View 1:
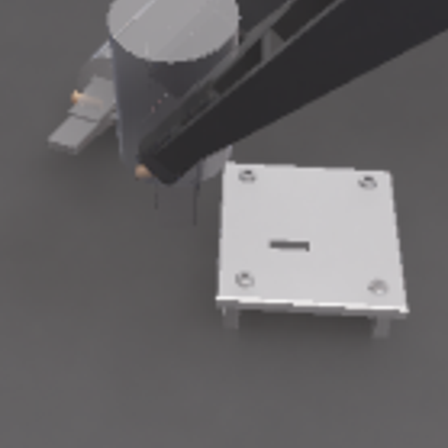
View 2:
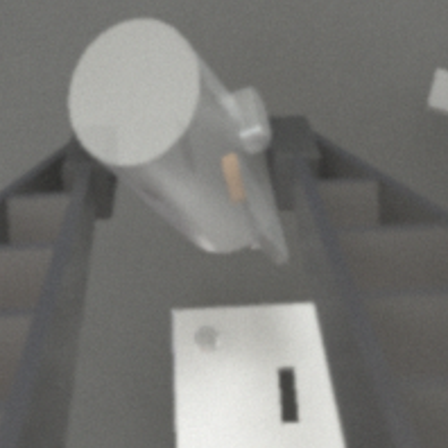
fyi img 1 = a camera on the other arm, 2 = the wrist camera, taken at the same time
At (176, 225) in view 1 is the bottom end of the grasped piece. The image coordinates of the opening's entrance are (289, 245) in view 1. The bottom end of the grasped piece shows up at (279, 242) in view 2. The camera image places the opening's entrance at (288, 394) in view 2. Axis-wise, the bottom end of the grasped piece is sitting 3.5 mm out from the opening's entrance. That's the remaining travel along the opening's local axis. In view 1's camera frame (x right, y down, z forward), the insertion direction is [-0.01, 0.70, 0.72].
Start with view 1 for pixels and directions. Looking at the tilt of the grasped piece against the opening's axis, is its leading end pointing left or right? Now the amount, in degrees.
0°

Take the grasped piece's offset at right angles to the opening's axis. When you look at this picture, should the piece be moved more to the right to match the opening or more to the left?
right

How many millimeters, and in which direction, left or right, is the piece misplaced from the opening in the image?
23.8 mm, left

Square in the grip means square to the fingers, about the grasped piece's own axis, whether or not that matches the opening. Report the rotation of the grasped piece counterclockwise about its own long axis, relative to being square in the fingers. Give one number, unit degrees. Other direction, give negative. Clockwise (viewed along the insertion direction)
+10

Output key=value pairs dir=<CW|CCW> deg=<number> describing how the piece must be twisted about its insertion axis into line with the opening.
dir=CW deg=10

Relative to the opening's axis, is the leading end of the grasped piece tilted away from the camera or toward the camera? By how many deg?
Away, 20°

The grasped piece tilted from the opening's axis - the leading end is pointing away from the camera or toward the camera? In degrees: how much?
Away, 20°
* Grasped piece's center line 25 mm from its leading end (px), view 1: (175, 153)
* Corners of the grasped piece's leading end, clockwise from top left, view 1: (157, 222), (194, 219), (195, 227), (158, 231)
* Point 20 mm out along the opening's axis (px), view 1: (299, 165)
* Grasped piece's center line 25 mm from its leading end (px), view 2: (228, 189)
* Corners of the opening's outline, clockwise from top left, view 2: (277, 367), (295, 366), (299, 422), (281, 423)
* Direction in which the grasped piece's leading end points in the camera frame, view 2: [0.34, 0.52, 0.79]
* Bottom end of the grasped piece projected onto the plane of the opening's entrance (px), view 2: (278, 249)
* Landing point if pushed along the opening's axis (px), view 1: (176, 238)

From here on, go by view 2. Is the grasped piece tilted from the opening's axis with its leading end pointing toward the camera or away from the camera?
Away
